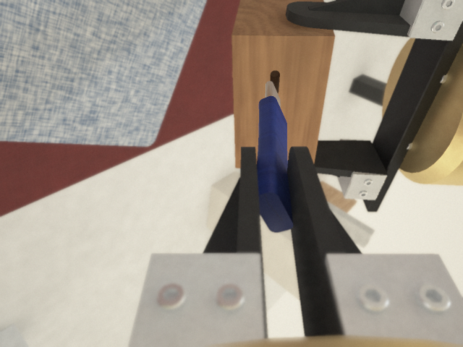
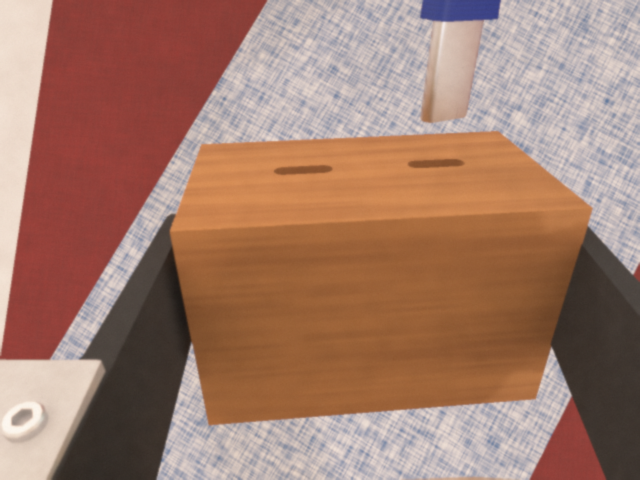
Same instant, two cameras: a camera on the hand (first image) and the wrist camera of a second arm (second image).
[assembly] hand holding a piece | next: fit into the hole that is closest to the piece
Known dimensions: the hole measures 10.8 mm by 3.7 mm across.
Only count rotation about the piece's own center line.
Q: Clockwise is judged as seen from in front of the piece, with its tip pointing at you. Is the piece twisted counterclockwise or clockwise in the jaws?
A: Clockwise

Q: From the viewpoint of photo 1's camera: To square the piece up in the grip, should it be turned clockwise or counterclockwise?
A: Clockwise
